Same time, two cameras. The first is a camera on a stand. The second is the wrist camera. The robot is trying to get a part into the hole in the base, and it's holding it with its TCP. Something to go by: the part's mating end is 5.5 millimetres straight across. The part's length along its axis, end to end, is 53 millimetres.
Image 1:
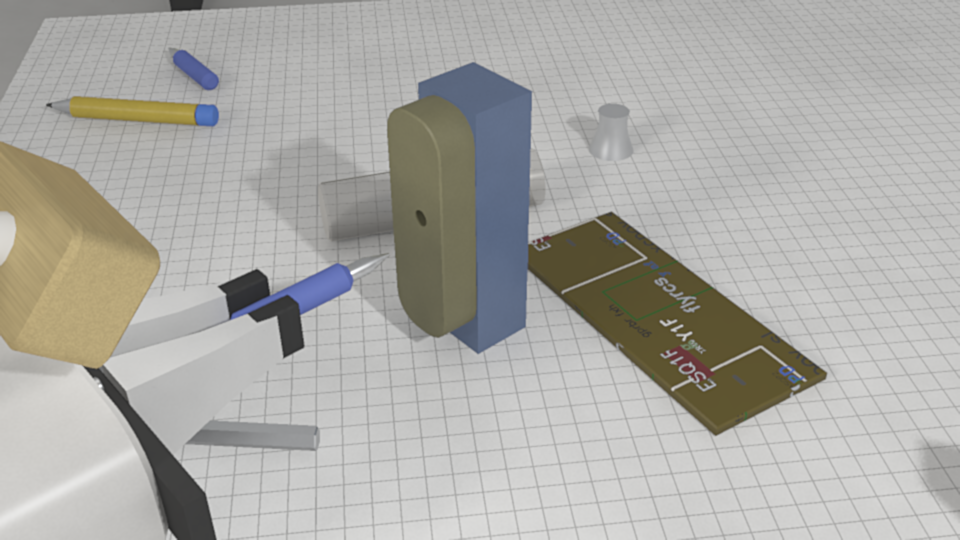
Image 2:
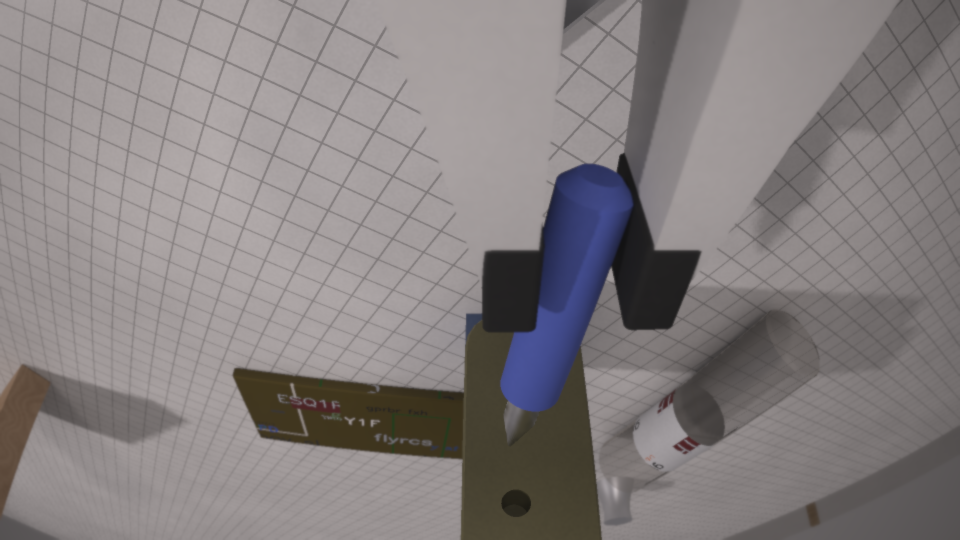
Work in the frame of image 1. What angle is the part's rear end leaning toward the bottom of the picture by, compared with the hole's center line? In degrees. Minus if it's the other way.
1

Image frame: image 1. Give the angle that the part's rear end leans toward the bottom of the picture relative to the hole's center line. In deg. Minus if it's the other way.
1

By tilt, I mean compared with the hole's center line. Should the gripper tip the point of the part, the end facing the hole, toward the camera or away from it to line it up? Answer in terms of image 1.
Away from it

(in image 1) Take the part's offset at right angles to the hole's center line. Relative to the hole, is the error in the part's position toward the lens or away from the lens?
Away from the lens
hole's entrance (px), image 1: [420, 218]
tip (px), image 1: [389, 254]
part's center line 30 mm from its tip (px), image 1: [304, 296]
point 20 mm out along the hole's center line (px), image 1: [370, 241]
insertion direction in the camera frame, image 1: [0.76, -0.39, 0.52]
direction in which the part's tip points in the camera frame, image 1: [0.84, -0.44, 0.31]
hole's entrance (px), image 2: [516, 503]
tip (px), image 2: [509, 444]
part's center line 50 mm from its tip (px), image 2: [592, 200]
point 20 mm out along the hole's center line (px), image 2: [521, 465]
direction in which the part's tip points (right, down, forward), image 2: [-0.16, 0.78, 0.61]
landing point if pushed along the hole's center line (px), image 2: [507, 472]
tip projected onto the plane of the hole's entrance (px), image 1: [424, 237]
